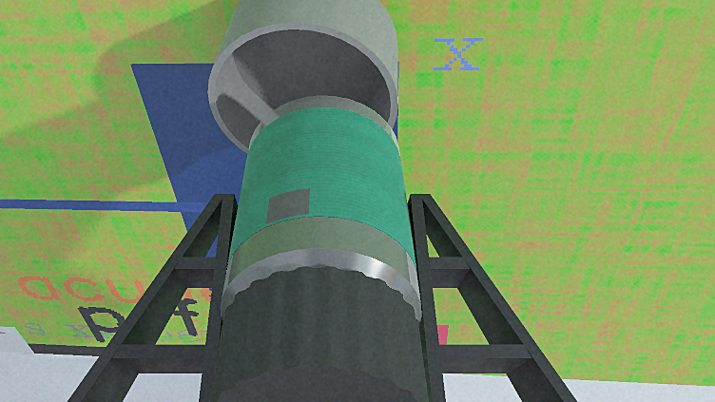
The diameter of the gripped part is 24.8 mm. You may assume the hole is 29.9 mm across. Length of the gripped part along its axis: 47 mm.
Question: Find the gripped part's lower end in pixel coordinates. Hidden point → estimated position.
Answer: (324, 150)

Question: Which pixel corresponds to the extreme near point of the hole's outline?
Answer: (311, 30)

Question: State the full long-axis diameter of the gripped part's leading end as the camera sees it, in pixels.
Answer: 124 px

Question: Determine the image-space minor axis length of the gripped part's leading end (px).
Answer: 97 px

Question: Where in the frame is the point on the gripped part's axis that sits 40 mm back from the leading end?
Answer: (319, 369)

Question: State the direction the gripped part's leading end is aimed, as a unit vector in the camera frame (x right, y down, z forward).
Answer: [0.01, -0.59, 0.80]

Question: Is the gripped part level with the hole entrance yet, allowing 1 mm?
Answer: No

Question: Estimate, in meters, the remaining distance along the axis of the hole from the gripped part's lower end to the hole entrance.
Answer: 0.0059 m

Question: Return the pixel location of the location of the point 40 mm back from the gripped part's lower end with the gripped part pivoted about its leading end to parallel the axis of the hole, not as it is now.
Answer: (294, 383)

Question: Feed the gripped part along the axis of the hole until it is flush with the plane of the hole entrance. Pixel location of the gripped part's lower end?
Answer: (326, 127)

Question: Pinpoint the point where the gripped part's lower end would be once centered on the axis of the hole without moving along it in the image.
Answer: (298, 127)

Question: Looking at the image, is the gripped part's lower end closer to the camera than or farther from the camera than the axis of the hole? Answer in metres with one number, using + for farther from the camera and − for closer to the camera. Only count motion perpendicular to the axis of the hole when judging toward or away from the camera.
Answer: +0.0042

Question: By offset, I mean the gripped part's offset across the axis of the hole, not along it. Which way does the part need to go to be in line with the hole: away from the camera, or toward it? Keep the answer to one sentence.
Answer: It needs to go toward the camera.

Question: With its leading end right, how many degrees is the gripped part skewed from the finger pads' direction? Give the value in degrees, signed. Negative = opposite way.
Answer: +1

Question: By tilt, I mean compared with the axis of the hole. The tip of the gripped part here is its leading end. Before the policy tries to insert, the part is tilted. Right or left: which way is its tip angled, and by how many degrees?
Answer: Left, 4 degrees

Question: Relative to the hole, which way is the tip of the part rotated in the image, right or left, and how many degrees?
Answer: Left, 4 degrees

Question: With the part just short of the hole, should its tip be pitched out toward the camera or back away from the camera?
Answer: Out toward the camera

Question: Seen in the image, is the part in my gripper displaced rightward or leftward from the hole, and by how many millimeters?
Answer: Rightward, 4.8 mm

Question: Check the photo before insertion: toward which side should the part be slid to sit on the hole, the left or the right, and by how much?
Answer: The left, 4.8 mm

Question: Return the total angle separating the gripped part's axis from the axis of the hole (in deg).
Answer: 6 deg
